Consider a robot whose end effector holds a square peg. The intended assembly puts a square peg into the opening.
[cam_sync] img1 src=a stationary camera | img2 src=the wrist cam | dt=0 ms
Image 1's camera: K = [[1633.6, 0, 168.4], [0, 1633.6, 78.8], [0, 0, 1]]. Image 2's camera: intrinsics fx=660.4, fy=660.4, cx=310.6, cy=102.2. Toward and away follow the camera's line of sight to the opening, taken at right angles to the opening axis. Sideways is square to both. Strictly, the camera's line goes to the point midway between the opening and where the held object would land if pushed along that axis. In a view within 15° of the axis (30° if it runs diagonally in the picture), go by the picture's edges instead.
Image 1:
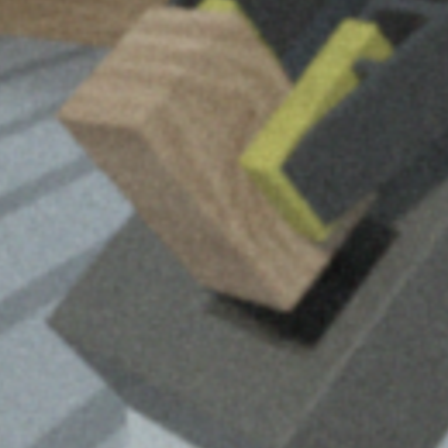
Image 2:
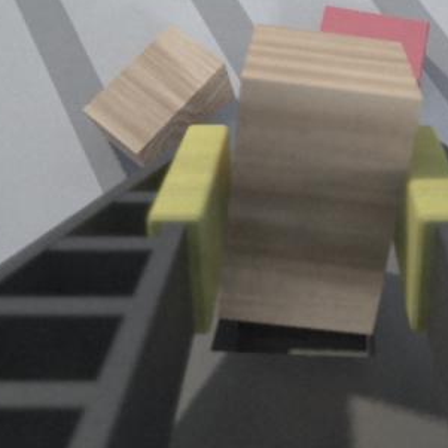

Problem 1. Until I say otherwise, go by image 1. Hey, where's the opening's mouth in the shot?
(300, 271)
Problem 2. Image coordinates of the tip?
(287, 240)
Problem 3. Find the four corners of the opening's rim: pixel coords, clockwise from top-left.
(295, 191), (403, 231), (305, 361), (202, 310)
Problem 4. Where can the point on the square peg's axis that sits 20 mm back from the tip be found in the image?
(210, 147)
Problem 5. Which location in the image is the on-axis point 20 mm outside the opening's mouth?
(232, 189)
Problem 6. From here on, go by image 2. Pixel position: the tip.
(296, 276)
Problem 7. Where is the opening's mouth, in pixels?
(297, 301)
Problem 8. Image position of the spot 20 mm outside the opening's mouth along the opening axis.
(296, 191)
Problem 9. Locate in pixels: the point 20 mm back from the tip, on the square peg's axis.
(314, 164)
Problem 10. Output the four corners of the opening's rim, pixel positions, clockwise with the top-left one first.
(235, 257), (369, 260), (376, 356), (209, 351)
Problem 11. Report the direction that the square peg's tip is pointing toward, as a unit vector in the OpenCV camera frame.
[-0.13, 0.91, 0.39]
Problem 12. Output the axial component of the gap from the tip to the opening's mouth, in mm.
5.9
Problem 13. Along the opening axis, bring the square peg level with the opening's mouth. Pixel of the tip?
(297, 307)
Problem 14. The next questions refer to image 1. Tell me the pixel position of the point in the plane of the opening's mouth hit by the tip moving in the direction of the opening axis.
(306, 264)
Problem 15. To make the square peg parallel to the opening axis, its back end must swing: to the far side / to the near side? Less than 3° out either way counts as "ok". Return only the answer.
Near side
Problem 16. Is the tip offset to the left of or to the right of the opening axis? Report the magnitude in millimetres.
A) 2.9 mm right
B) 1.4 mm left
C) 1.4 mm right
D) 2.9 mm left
C
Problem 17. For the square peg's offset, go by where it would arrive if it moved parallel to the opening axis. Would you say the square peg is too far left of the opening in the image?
No
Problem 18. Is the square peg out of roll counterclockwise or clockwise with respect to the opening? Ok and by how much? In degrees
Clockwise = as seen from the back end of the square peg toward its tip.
3° counterclockwise
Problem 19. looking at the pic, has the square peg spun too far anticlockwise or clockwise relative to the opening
anticlockwise
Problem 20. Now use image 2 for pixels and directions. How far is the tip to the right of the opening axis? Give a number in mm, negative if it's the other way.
-0.1
